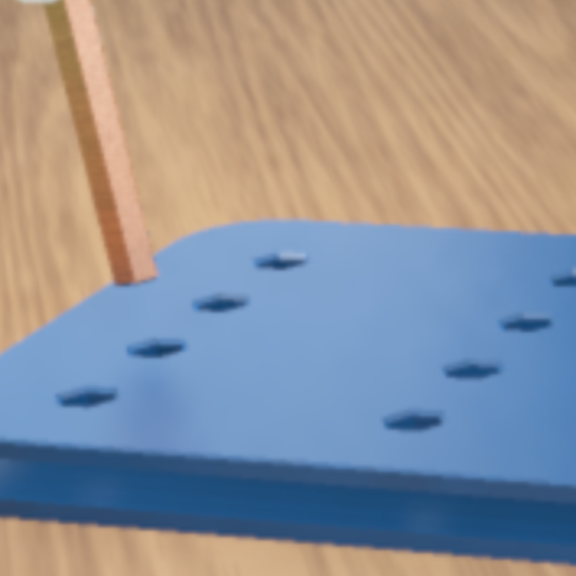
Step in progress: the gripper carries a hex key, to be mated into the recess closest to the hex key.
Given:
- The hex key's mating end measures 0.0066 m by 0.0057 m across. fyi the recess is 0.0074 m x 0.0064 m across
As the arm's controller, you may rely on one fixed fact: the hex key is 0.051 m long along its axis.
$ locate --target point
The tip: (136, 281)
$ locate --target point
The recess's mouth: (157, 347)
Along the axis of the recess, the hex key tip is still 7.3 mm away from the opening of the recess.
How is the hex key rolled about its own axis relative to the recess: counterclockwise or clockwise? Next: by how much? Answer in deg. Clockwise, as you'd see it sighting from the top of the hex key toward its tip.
Unclear from this view: probably between 18° clockwise and 13° counterclockwise. I'd look again from closer, or from another side.
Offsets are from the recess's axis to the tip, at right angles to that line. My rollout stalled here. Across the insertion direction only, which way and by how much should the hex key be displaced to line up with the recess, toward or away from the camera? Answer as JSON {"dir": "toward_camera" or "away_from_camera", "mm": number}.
{"dir": "toward_camera", "mm": 6.2}
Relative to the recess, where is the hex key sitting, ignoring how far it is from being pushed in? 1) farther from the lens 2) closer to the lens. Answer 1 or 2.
1
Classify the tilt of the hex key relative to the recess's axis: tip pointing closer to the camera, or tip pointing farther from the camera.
Closer
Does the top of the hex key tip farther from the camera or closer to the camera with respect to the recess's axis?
Farther
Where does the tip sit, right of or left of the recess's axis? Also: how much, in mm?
Left, 1.4 mm
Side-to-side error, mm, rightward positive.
-1.4 mm
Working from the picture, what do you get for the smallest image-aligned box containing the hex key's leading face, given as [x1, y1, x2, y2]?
[115, 275, 158, 287]
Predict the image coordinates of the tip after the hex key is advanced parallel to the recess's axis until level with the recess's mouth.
(144, 334)
